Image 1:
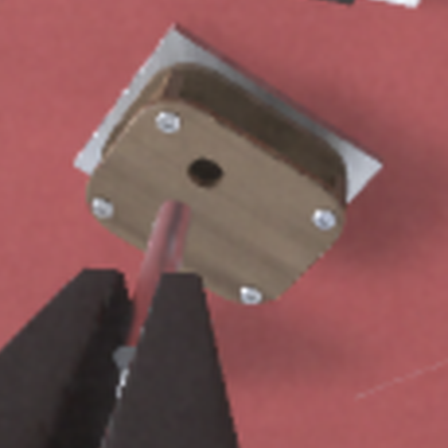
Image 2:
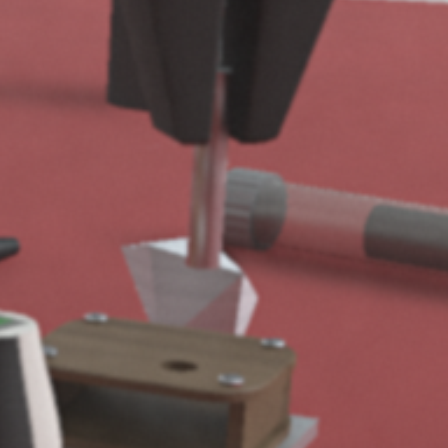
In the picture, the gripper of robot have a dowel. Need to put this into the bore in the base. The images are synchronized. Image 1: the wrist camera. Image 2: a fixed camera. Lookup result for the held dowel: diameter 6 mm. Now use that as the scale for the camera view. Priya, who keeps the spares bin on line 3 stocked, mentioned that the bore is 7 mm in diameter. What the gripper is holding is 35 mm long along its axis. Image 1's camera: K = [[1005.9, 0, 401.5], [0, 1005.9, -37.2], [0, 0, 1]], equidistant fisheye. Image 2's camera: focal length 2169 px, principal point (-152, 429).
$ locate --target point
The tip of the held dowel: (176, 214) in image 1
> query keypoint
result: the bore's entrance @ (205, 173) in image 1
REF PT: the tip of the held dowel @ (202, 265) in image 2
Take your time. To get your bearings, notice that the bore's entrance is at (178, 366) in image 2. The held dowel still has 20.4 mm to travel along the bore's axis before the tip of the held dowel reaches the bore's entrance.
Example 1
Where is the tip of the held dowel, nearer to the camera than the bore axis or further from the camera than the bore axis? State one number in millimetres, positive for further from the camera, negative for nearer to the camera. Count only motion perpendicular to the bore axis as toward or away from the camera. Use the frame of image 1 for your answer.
-5.5
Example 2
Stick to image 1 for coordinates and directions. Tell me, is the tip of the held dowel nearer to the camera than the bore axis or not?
yes
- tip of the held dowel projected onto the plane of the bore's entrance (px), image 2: (195, 375)
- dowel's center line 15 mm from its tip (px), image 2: (208, 181)
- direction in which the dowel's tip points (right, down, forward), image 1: [0.00, -0.41, 0.91]
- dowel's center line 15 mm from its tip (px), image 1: (159, 272)
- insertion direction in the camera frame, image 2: [-0.01, 0.95, 0.32]
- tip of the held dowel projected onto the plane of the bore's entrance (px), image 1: (197, 146)
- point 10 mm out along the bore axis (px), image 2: (182, 313)
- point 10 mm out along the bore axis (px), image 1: (196, 205)
